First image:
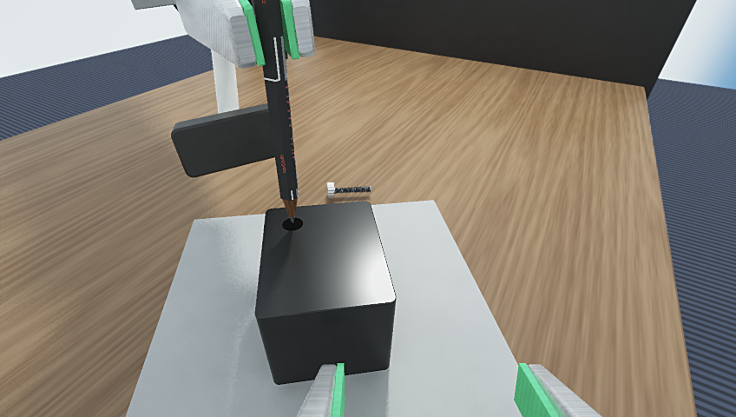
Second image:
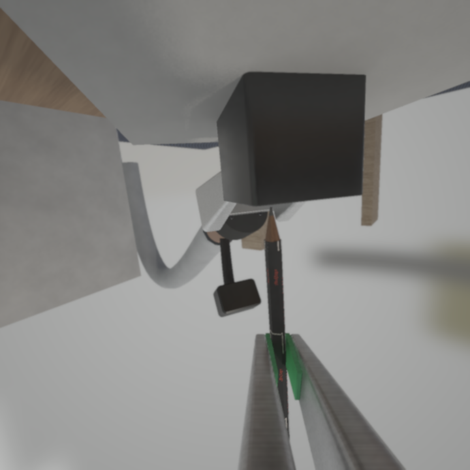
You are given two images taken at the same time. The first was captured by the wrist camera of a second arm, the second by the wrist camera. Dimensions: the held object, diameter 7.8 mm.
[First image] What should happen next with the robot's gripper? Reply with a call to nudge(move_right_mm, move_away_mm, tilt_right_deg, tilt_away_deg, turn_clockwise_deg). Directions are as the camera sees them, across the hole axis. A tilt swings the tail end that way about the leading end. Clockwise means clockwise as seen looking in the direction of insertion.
nudge(-0.1, 1.4, -1, 3, 0)
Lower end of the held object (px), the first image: (292, 222)
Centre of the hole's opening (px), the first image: (292, 224)
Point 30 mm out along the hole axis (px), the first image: (283, 162)
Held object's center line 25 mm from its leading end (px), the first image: (287, 172)
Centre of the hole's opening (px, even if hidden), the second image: (271, 202)
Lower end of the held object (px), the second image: (270, 206)
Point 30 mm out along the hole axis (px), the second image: (274, 269)
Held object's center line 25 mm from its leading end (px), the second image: (273, 261)
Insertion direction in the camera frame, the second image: [-0.08, -0.98, -0.20]
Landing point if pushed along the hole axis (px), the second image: (270, 202)
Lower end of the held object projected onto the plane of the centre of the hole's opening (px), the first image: (293, 226)
